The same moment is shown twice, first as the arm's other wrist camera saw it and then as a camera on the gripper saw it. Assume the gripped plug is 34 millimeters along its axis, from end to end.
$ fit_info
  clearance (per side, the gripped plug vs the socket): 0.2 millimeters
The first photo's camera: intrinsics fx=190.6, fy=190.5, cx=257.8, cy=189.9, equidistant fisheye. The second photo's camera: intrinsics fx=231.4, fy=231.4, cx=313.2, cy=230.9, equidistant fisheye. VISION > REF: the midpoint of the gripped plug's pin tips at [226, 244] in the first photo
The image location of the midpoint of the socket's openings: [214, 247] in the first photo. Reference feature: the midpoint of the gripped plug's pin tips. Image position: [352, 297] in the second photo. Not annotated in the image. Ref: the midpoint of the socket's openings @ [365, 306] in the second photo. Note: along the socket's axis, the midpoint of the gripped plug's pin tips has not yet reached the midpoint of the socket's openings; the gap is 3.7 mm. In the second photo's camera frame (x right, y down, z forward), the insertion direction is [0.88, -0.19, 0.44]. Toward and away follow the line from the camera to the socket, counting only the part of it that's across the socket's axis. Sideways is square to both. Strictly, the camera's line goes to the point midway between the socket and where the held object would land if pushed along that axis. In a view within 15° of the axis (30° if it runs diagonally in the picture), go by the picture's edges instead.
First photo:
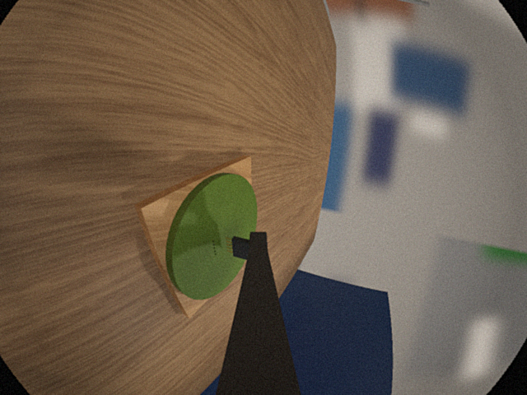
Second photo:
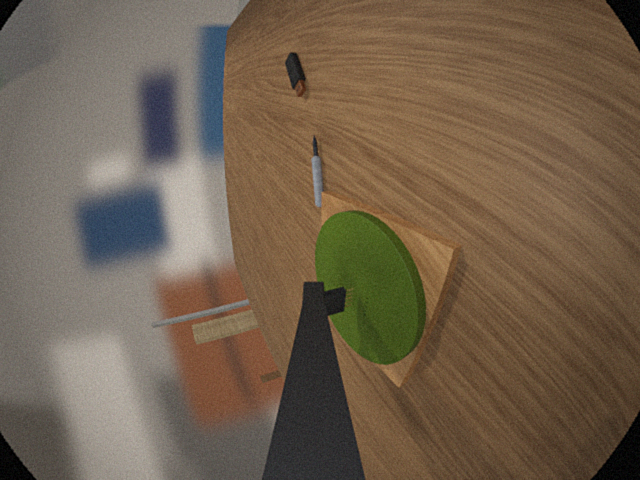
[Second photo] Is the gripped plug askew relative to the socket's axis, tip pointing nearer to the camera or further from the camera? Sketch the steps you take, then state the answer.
If it were straight, the gripped plug would be seen about 60° from end-on
It's seen about 66° from end-on
Its back end leans 66 - 60 = 6° further from the camera, so its tip points nearer to the camera
Final answer: nearer
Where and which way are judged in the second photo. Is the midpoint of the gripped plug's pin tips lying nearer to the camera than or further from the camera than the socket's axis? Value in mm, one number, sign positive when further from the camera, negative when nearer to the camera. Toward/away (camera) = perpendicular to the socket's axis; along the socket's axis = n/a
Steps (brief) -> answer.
The second photo: tip at [352, 297], socket at [365, 306]
The first photo: tip at [226, 244], socket at [214, 247]
Let g be the gap along the axis, d the offset away from the second photo's camera, and s the offset downward in the second photo
s ≈ -9.9 mm
In the second photo it looks 5.6 mm out along the axis: 0.85 g + 0.53 d + 0.02 s = 5.6
In the first photo it looks -6.6 mm across the axis (down is positive): -0.99 d + 0.17 s = -6.6
Solving: g = 3.7 mm, d = 5.0 mm
Final answer: 5.0
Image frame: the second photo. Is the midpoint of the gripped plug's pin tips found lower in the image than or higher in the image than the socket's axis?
higher
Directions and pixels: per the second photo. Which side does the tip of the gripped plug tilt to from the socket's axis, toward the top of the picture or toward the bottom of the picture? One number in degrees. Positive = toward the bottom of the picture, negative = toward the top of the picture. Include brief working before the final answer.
Tip at [352, 297]
10 mm back along its center line: [338, 300]
If it were straight, that would be at [339, 302]
The difference has a component of 1.8 px toward the top of the picture
At about 1.5 px/mm, that's 1.8 / 1.5 = 1.2 mm
Its back end leans asin(1.2 / 10) = 7° that way, so its tip points toward the bottom of the picture
Final answer: 7
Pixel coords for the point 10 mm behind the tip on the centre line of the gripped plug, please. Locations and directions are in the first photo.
[237, 247]
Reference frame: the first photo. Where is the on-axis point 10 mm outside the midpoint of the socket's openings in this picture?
[224, 252]
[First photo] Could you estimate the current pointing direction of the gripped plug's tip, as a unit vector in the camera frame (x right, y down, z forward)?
[-0.94, -0.13, 0.31]
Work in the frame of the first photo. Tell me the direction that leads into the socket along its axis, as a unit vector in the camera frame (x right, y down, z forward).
[-0.88, -0.19, 0.44]
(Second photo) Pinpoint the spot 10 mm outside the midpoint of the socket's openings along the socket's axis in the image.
[353, 312]
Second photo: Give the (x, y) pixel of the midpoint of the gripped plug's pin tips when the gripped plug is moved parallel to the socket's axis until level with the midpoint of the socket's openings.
[356, 295]
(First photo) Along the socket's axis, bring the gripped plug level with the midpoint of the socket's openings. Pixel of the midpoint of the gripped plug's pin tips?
[223, 243]
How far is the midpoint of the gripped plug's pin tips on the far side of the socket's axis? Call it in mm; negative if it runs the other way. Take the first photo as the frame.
9.0
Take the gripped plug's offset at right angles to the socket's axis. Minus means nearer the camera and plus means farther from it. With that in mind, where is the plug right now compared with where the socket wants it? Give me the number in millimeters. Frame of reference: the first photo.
+9.0 mm
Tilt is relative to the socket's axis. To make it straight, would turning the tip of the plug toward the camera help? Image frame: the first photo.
No
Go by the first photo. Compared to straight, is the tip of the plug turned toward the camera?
Yes
